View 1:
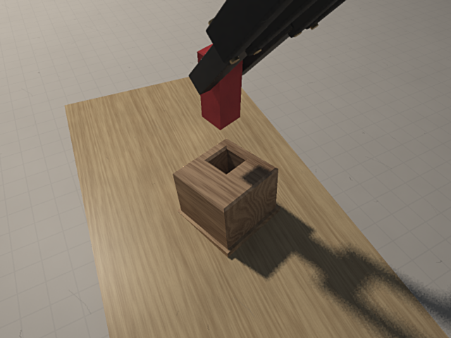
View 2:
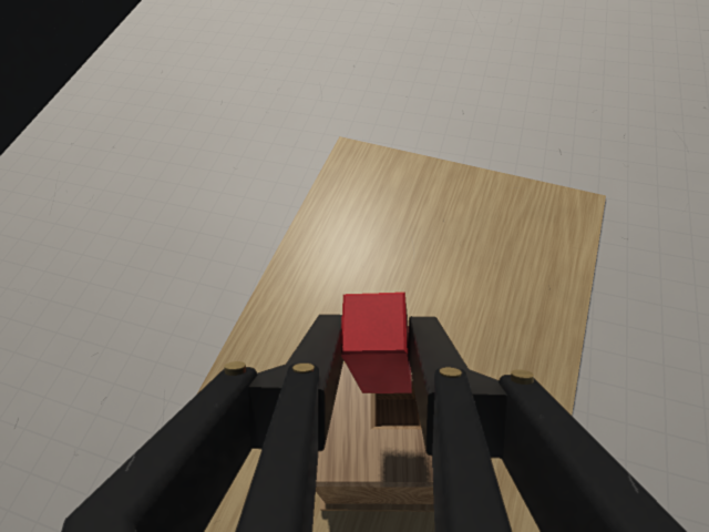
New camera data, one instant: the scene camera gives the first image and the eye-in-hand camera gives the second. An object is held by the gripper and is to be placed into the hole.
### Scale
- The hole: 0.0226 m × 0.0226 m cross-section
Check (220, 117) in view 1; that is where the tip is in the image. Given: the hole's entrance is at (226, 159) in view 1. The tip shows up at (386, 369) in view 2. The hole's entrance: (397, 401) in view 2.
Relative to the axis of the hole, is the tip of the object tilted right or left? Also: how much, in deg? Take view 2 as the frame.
Right, 3.2°

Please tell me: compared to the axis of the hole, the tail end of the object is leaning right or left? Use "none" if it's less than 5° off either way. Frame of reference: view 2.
none
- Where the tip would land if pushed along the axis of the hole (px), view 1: (224, 163)

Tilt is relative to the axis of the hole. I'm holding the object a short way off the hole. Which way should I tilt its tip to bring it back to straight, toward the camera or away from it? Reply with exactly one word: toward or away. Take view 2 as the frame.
toward

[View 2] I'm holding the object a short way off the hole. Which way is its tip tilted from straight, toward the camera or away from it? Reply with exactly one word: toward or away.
away
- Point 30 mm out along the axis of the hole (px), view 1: (224, 130)
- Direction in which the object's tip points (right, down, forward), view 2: [0.14, 0.46, 0.87]
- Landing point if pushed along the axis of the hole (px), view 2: (388, 406)

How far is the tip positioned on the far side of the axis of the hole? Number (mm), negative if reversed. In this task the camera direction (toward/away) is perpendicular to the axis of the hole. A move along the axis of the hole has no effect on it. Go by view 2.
-2.1

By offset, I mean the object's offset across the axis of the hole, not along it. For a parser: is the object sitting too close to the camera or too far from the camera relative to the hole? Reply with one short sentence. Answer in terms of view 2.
It is too close to the camera.

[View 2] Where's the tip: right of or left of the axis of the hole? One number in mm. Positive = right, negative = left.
-4.3

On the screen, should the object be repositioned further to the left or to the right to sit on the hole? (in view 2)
It should be repositioned further to the right.
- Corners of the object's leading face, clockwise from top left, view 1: (203, 117), (221, 106), (238, 118), (220, 130)
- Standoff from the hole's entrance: 45.6 mm
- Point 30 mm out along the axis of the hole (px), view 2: (397, 378)
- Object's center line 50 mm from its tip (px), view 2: (374, 327)
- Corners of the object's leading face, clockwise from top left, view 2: (365, 348), (408, 347), (409, 391), (364, 391)
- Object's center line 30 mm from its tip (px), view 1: (220, 84)
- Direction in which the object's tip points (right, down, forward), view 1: [0.00, 0.62, 0.78]

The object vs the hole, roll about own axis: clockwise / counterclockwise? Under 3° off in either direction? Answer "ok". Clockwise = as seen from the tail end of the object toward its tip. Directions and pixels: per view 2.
ok
